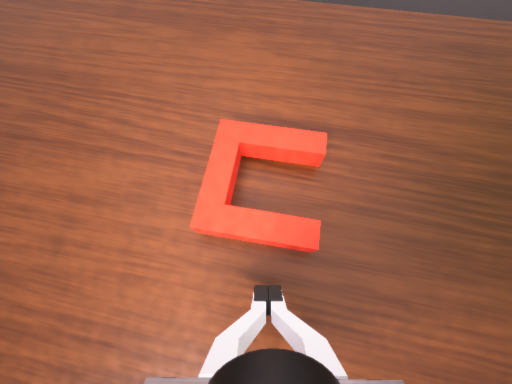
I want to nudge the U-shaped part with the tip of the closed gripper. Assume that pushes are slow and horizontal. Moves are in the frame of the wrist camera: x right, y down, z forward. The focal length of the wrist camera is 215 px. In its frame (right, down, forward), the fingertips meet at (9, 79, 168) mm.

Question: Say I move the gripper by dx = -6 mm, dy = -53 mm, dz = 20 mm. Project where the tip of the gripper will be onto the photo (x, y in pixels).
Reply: (259, 220)

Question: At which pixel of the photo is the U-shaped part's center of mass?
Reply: (253, 180)

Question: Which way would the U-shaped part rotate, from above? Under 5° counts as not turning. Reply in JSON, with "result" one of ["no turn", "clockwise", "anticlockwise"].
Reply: {"result": "no turn"}
